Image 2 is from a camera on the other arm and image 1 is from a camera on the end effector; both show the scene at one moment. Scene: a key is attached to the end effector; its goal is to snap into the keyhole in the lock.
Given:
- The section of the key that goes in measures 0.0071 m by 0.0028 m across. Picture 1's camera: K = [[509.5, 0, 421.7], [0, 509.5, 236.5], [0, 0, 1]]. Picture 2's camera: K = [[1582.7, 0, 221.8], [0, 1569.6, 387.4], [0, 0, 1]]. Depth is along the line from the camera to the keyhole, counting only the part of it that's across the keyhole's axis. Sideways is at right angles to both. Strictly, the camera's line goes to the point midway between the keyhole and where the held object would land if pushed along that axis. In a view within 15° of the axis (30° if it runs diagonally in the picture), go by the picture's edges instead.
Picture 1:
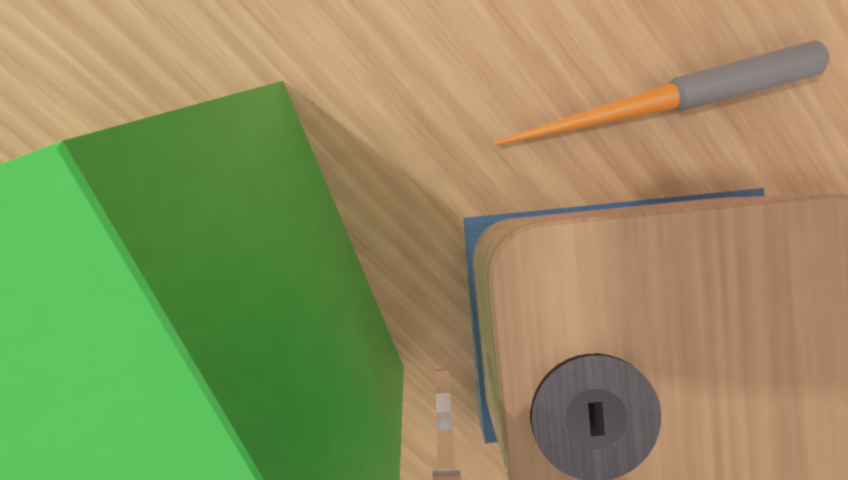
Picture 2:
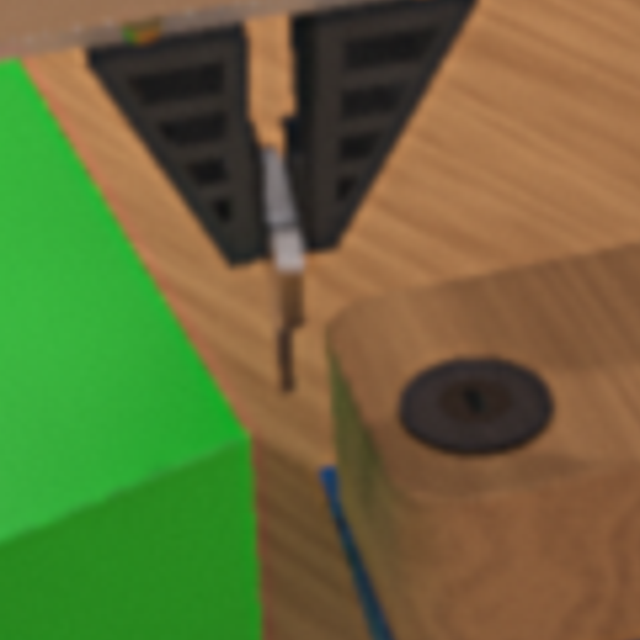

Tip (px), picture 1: (442, 373)
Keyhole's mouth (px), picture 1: (596, 418)
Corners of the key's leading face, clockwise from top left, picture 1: (435, 369), (448, 369), (448, 377), (435, 377)
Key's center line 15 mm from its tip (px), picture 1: (444, 427)
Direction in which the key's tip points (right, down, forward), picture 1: [0.01, -0.41, 0.91]
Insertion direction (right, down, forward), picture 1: [0.02, -0.05, 1.00]
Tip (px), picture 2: (284, 386)
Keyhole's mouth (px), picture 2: (475, 400)
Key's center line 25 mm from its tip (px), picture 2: (280, 307)
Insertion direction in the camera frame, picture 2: [0.11, 0.80, 0.59]
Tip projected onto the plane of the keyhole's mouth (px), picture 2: (285, 393)
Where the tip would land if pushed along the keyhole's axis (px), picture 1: (442, 370)

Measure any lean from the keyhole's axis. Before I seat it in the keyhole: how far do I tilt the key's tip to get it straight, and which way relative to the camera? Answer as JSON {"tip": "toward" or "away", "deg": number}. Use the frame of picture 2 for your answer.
{"tip": "toward", "deg": 21.0}

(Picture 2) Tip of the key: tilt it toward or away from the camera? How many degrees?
Toward, 21.0°

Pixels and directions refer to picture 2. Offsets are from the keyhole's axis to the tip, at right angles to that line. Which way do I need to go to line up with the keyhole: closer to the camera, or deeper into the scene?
Closer to the camera.

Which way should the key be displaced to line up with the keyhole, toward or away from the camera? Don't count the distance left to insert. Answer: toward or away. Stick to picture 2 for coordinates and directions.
toward

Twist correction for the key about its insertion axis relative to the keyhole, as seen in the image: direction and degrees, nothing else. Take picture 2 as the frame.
counterclockwise 3.2°

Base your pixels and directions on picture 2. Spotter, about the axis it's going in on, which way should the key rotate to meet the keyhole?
Counterclockwise

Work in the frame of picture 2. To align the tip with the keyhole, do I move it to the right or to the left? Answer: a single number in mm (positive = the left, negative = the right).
-33.8

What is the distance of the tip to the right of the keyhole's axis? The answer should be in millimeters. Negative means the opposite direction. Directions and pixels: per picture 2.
-33.8

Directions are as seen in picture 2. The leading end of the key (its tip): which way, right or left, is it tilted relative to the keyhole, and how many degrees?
Left, 3.4°

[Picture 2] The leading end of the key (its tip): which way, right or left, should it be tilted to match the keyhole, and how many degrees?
Right, 3.4°

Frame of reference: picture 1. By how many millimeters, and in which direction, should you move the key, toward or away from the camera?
23.1 mm away from the camera

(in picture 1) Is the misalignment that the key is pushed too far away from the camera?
No
